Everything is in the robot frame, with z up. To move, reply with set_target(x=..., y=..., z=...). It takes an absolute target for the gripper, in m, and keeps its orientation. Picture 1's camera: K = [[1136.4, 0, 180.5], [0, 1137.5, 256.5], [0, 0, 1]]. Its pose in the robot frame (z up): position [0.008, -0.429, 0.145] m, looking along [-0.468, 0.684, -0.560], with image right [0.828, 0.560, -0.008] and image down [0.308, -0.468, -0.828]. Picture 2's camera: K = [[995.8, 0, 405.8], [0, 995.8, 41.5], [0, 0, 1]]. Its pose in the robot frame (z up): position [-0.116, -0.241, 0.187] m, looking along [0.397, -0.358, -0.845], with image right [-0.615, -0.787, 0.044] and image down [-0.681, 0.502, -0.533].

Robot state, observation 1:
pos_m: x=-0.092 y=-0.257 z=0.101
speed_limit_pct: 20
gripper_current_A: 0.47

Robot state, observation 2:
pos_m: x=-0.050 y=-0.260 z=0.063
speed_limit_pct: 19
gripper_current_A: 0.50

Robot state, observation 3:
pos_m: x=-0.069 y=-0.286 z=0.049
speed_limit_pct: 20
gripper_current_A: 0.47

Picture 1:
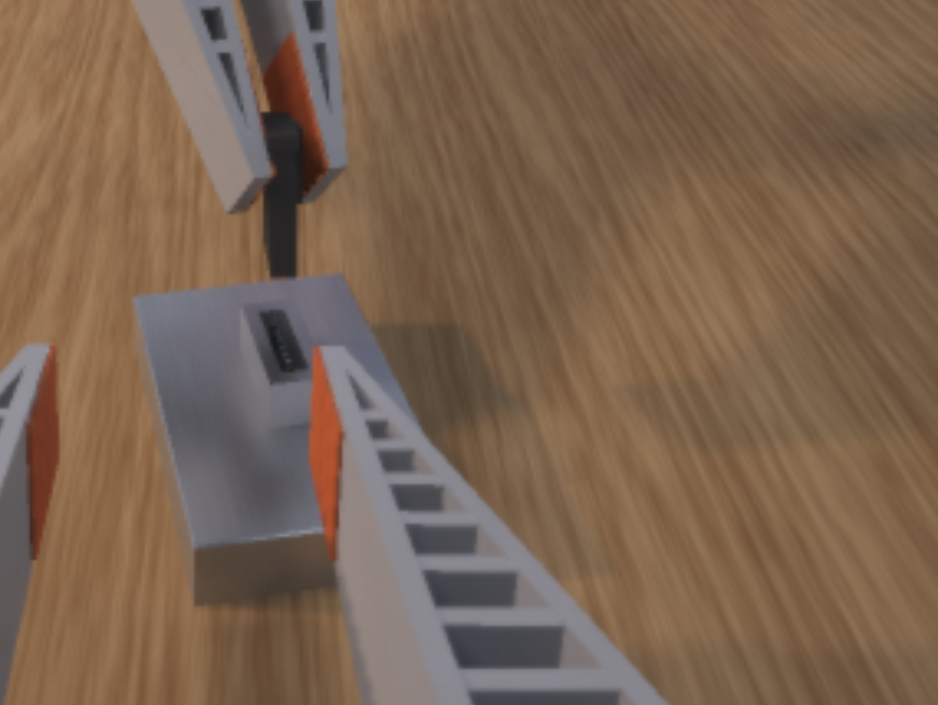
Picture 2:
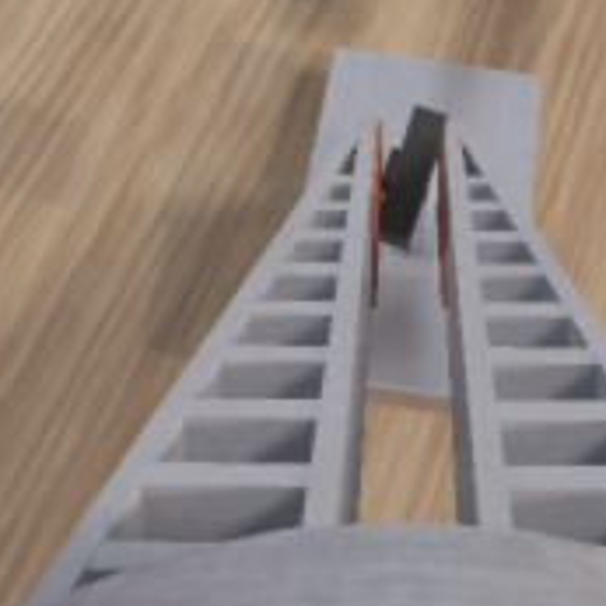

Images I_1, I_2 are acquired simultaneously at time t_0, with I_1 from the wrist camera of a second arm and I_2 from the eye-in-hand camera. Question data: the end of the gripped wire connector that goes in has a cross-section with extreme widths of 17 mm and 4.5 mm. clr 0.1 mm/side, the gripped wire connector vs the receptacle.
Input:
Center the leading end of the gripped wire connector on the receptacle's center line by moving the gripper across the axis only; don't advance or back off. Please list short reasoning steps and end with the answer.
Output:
Now at x=-0.069 y=-0.286 z=0.049
Move by x=0.004 y=-0.004 z=0.000
x: -0.069 + 0.004 = -0.065
y: -0.286 - 0.004 = -0.290
z: 0.049 + 0.000 = 0.049
=> set_target(x=-0.065, y=-0.290, z=0.049)

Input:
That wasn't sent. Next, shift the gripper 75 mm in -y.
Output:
set_target(x=-0.069, y=-0.361, z=0.049)
